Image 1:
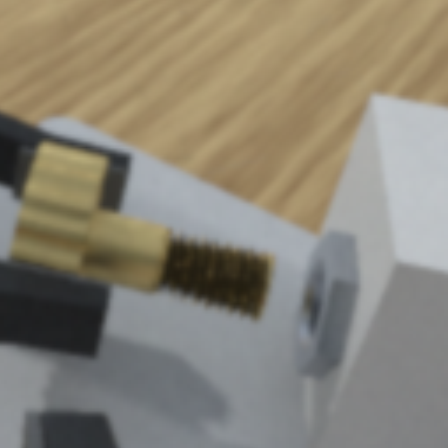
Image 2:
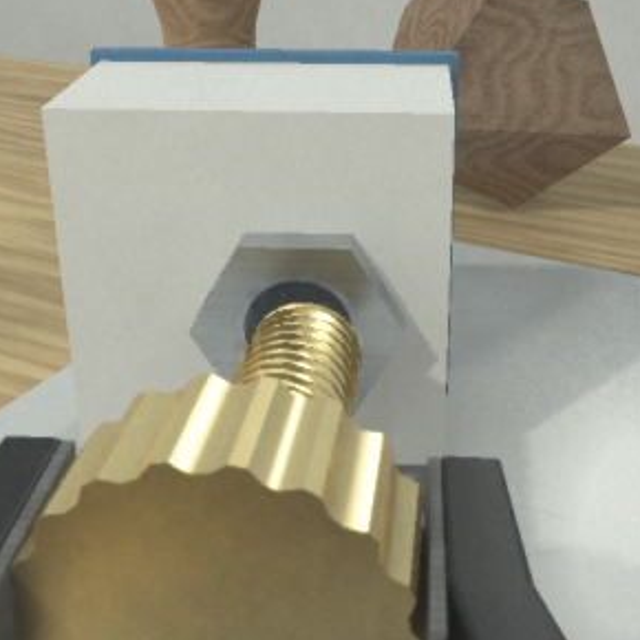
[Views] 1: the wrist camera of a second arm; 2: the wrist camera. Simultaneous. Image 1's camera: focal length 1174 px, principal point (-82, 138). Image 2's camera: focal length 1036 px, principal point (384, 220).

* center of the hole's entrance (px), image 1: (312, 302)
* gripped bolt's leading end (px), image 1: (266, 288)
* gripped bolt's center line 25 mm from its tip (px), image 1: (174, 264)
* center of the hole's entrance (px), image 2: (296, 335)
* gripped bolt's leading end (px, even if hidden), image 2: (306, 351)
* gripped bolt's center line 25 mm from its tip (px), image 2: (281, 430)
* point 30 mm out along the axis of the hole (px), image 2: (277, 423)
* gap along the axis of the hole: 13.6 mm
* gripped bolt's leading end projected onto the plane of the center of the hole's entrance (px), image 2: (313, 315)
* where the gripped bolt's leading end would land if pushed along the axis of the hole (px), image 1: (316, 299)

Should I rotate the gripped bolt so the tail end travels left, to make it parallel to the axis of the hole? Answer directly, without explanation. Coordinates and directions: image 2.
no

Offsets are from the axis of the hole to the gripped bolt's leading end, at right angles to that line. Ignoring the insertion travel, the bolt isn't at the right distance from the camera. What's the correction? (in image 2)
Move it farther from the camera.

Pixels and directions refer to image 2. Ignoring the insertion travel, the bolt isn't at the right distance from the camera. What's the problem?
It's too close to the camera.
